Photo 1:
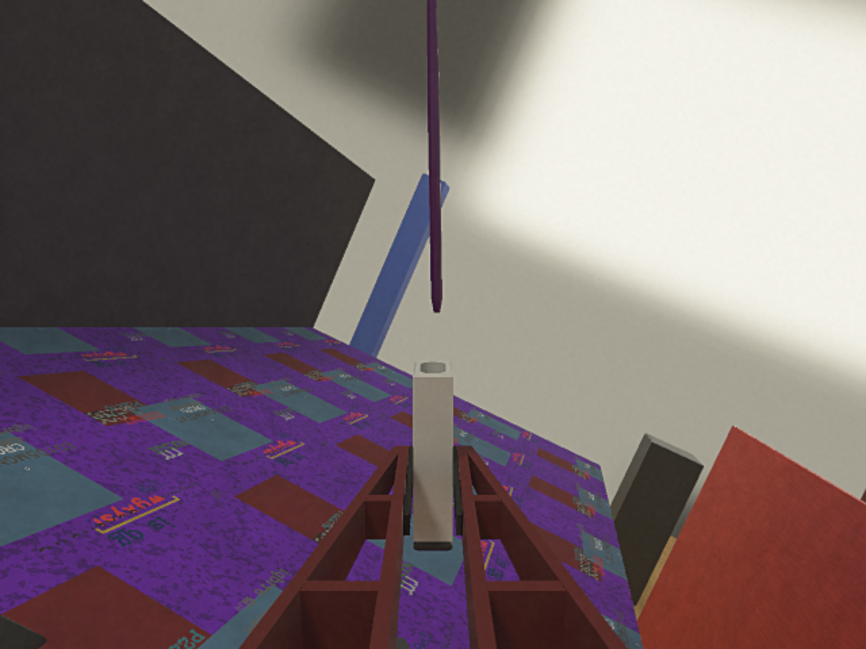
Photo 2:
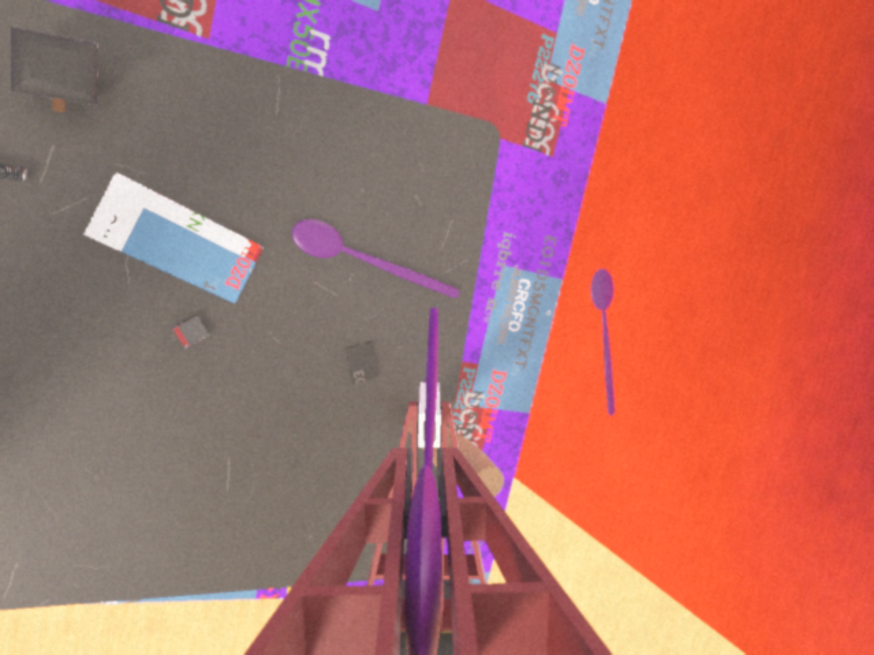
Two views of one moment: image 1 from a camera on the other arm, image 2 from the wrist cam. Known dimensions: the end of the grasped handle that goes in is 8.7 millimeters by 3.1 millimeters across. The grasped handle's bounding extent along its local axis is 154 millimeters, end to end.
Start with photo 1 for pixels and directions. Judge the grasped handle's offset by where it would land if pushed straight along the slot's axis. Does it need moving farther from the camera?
No.
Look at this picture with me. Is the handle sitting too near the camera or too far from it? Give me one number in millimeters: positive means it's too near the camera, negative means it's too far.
-48 mm
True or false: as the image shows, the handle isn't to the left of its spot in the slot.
True
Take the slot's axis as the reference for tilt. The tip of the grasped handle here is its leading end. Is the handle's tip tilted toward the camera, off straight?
No.
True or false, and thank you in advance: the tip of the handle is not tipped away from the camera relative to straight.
False
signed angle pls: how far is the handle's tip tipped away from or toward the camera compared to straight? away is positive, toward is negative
+4°
